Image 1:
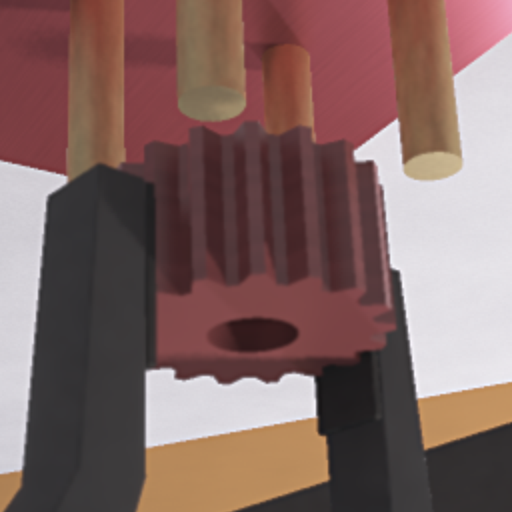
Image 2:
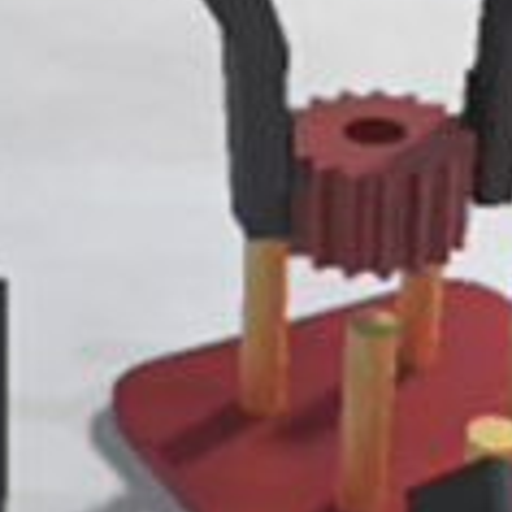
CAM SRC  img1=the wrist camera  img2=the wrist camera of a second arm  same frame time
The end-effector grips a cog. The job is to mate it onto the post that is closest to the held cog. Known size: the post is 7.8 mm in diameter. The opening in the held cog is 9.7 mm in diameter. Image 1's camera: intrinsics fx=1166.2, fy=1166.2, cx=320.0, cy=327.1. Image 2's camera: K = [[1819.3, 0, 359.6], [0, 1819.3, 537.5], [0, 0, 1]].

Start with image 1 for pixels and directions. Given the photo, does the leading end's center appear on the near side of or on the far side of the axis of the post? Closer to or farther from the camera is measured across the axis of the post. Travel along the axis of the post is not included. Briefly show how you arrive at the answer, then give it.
Image 1: leading end at [246, 195], post at [211, 103]
Image 2: leading end at [371, 231], post at [372, 322]
Let g be the gap along the axis, d the offset away from image 1's camera, and s the offset to the right in image 1
s ≈ 3.5 mm
In image 1 it looks 9.8 mm out along the axis: 0.85 g + 0.52 d - 0.01 s = 9.8
In image 2 it looks -1.3 mm across the axis (right is positive): 0.91 d + 0.42 s = -1.3
Solving: g = 13.4 mm, d = -3.0 mm
Answer: Near side

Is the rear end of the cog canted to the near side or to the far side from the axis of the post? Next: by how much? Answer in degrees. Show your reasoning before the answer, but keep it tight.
If it were straight, the cog would be seen about 63° from end-on
It's seen about 61° from end-on
Its rear end leans 63 - 61 = 2° to the near side, so its leading end points to the far side
Answer: Near side, 2°
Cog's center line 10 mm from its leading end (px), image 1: [250, 279]
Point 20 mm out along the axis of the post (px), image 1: [216, 263]
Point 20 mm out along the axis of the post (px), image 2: [381, 207]
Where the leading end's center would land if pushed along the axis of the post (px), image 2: [365, 306]
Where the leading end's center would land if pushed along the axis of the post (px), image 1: [242, 89]

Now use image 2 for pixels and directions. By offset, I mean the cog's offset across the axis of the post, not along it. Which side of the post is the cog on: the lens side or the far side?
the far side

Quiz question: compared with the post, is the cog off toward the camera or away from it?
Away from it
